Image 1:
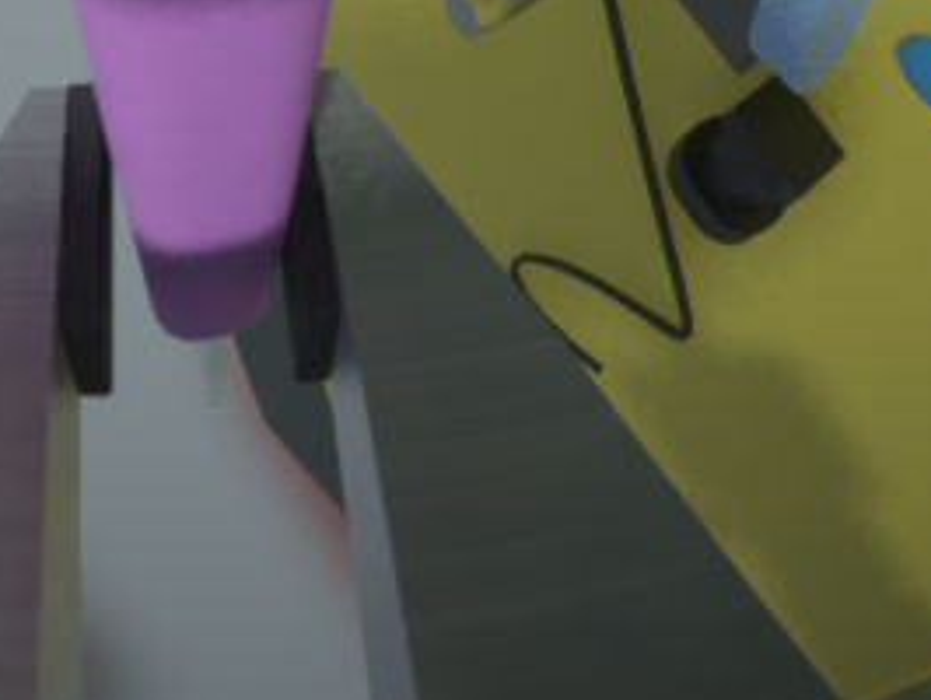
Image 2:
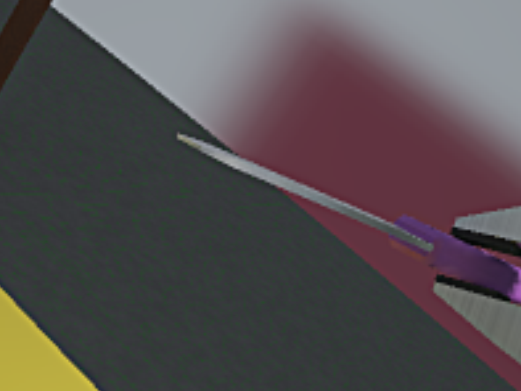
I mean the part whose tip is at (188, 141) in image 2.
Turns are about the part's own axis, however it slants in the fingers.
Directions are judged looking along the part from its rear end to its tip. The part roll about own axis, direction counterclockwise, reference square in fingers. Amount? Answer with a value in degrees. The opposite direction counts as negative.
10
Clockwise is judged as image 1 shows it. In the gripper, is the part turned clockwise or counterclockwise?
Counterclockwise
